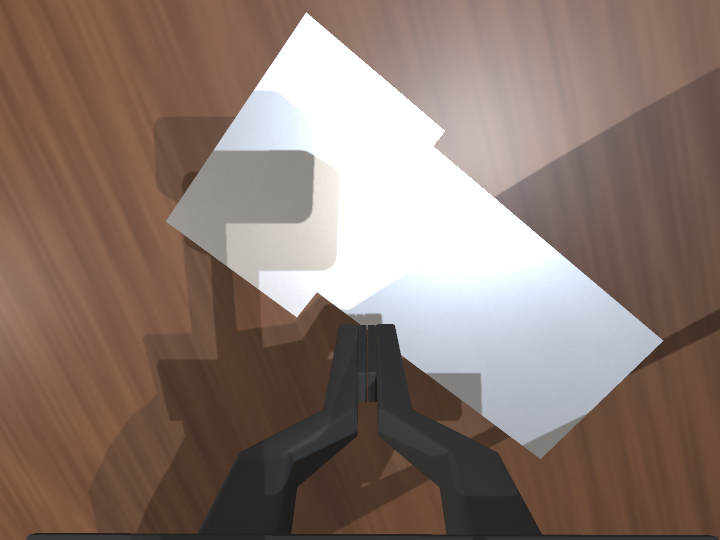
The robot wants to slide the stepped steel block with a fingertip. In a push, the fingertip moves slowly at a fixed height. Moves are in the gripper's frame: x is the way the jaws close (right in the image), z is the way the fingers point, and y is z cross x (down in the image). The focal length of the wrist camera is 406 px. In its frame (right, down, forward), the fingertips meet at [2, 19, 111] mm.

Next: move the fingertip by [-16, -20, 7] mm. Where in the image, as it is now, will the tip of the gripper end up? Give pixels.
[307, 262]

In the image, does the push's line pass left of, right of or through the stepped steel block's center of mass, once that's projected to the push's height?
Left of it

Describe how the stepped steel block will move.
It slides, and turns clockwise by about 10° (seen from above).
